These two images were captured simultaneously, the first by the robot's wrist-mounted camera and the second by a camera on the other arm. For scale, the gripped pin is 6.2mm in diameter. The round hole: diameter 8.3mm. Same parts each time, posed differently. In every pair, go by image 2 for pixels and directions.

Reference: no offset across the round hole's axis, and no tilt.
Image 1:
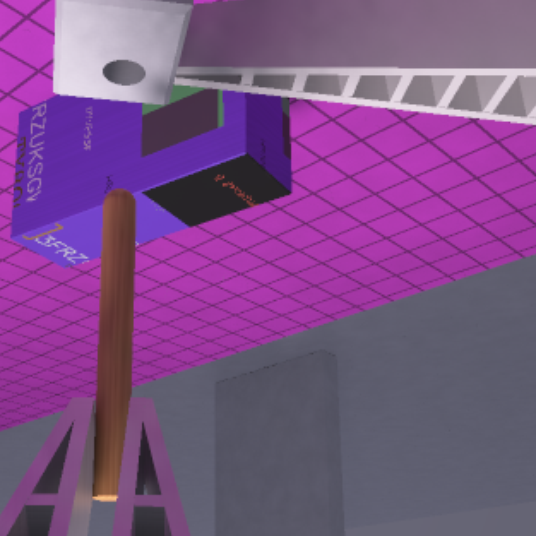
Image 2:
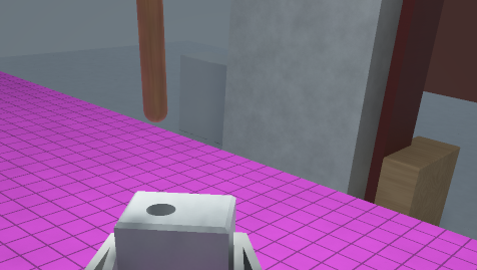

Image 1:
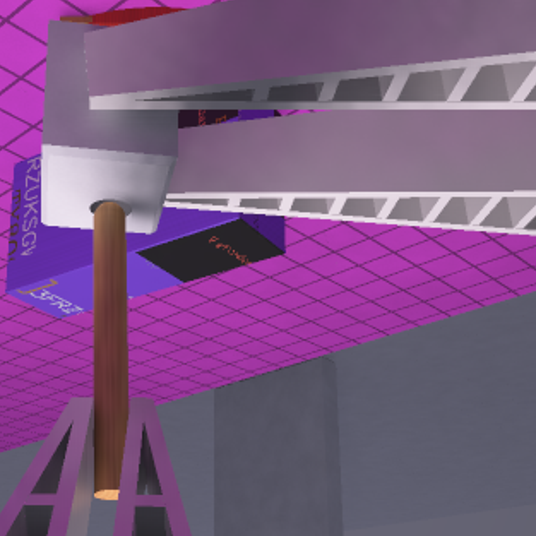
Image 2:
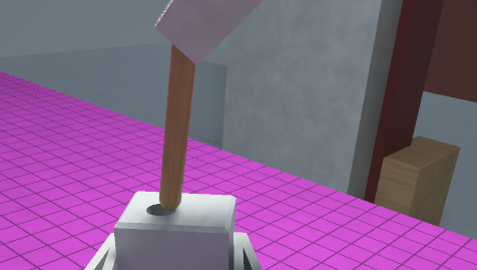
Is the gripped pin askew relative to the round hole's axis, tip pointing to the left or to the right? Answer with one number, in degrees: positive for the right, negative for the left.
-7
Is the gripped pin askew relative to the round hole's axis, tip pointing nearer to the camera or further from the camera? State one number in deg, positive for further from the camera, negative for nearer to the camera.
3
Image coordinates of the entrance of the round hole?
(161, 209)
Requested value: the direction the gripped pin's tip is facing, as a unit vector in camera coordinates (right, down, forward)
[-0.15, 0.85, 0.50]

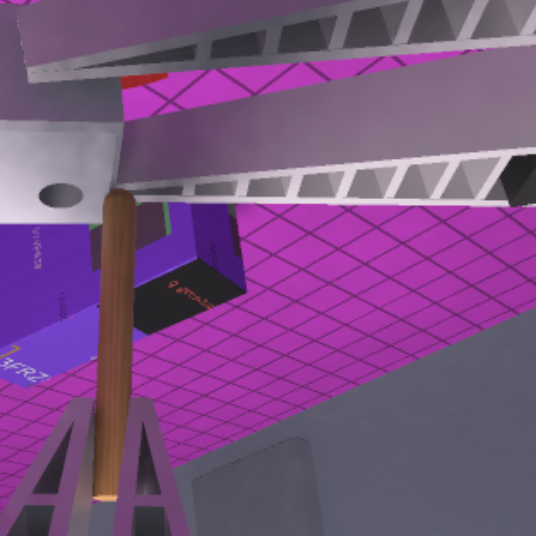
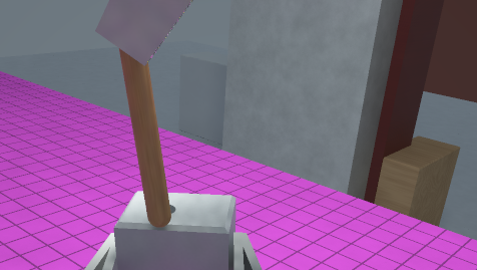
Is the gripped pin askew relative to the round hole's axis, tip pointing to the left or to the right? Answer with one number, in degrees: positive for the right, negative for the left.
6
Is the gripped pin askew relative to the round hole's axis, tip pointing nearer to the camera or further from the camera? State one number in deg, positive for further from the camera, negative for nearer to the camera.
-7
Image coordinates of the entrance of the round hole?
(161, 209)
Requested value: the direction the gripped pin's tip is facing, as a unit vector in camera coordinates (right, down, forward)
[0.10, 0.92, 0.38]

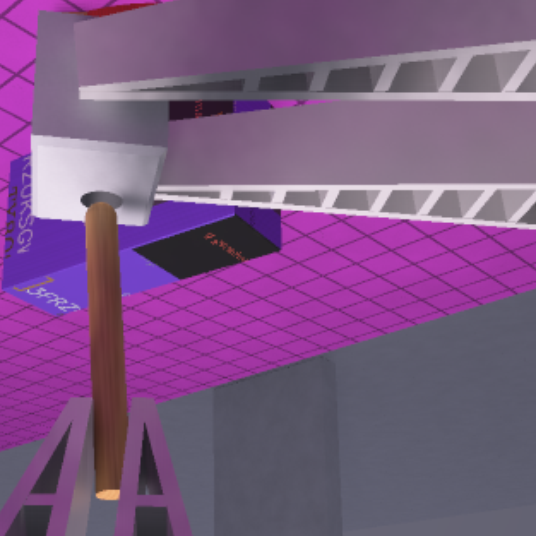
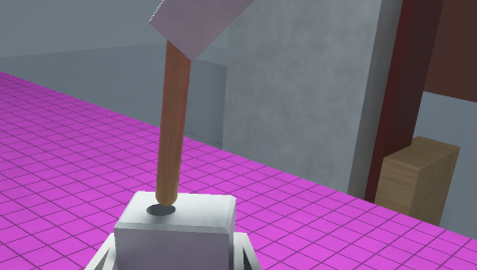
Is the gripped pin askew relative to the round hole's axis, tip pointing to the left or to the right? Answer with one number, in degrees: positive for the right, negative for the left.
-7
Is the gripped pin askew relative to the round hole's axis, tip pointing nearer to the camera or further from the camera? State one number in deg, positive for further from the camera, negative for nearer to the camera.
5
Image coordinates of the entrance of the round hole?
(161, 209)
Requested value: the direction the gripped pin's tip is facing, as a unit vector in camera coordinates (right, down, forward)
[-0.15, 0.84, 0.53]
